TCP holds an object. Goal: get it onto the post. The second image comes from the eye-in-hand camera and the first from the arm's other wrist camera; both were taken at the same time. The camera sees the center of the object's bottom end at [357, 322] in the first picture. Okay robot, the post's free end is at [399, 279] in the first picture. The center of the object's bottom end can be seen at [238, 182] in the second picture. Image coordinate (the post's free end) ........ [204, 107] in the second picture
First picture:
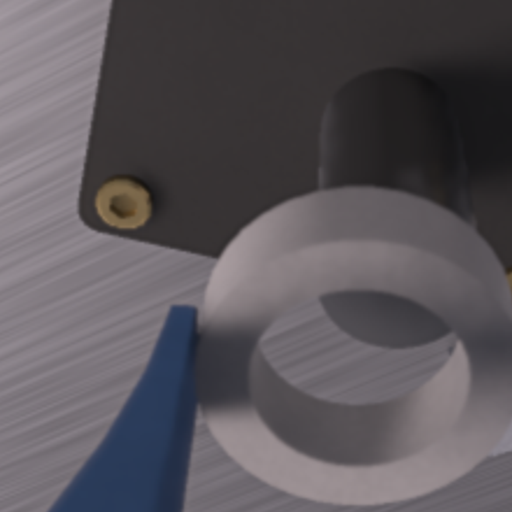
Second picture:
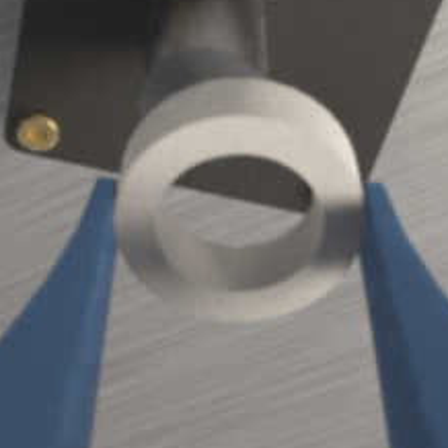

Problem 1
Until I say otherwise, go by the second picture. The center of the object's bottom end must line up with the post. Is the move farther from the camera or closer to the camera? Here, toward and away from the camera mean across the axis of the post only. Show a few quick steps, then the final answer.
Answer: The second picture: leading end at [238, 182], post at [204, 107]
The first picture: leading end at [357, 322], post at [399, 279]
Let g be the gap along the axis, d the offset away from the second picture's camera, and s the offset to the right in the second picture
s ≈ 4.2 mm
In the second picture it looks 8.4 mm out along the axis: 0.49 g + 0.87 d - 0.03 s = 8.4
In the first picture it looks 3.4 mm out along the axis: 0.52 g - 0.85 d - 0.08 s = 3.4
Solving: g = 12.1 mm, d = 3.0 mm
So: closer
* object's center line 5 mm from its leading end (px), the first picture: [358, 356]
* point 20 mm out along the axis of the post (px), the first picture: [408, 405]
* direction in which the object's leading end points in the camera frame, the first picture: [0.01, -0.58, 0.82]
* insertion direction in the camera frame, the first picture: [0.01, -0.57, 0.82]
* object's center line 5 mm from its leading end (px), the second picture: [239, 207]
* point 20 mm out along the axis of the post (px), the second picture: [200, 199]
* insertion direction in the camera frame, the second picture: [0.01, -0.57, 0.82]
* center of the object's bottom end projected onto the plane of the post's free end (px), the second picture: [237, 128]
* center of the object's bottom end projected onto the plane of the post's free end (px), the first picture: [356, 251]
